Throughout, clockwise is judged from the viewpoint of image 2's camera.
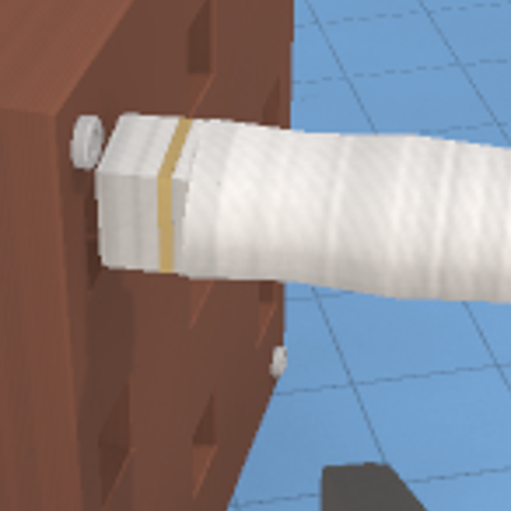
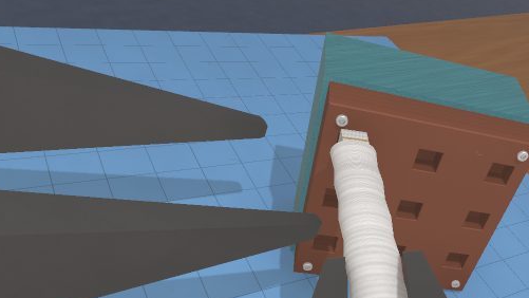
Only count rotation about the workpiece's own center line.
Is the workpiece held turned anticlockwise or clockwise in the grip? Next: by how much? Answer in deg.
17° clockwise
